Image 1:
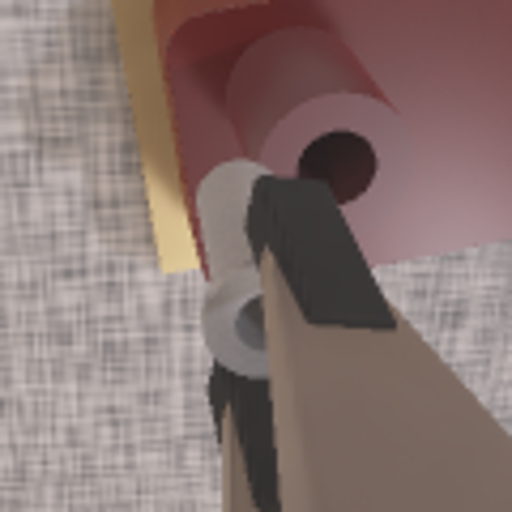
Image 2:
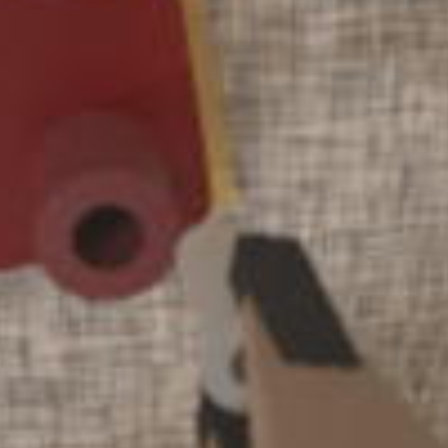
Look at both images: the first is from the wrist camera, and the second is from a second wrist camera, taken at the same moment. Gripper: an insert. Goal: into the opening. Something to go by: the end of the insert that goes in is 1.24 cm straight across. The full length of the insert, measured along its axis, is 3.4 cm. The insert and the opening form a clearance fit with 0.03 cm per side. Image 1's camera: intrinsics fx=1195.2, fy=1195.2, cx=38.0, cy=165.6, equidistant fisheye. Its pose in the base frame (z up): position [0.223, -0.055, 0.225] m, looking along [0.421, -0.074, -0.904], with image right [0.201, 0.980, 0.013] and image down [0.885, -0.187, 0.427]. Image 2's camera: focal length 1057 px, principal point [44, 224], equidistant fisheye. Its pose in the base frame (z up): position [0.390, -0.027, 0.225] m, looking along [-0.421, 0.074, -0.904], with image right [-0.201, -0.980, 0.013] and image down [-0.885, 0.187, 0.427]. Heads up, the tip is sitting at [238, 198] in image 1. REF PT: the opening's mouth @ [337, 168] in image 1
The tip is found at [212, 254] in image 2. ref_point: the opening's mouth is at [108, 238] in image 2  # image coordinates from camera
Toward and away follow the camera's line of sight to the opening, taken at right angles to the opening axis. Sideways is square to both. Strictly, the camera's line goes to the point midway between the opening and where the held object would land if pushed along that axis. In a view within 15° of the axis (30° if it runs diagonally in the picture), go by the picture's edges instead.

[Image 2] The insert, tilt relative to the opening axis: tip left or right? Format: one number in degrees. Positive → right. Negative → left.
-2.5
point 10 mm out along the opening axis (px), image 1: [352, 197]
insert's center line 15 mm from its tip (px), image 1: [251, 248]
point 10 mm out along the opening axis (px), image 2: [112, 265]
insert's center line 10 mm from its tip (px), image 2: [225, 283]
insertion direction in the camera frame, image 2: [-0.01, -0.43, 0.90]
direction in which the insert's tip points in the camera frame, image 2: [-0.06, -0.42, 0.90]
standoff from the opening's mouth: 8.0 mm
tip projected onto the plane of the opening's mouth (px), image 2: [205, 233]
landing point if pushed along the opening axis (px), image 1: [230, 174]
